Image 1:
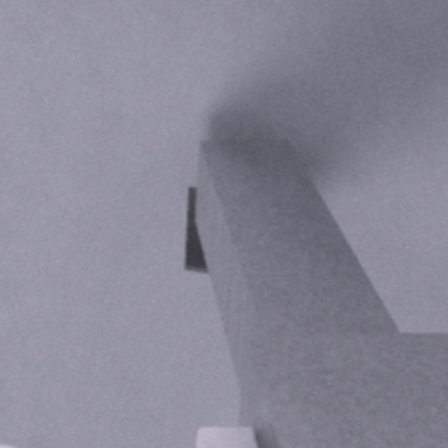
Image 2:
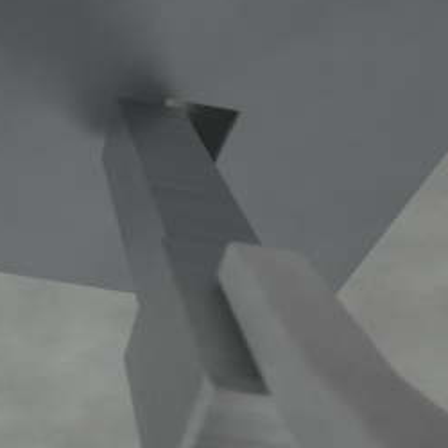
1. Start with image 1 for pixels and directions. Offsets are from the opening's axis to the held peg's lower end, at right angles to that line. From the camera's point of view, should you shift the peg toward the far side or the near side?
The far side
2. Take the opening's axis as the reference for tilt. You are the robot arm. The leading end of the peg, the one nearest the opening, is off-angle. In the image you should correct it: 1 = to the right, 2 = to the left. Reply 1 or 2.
1
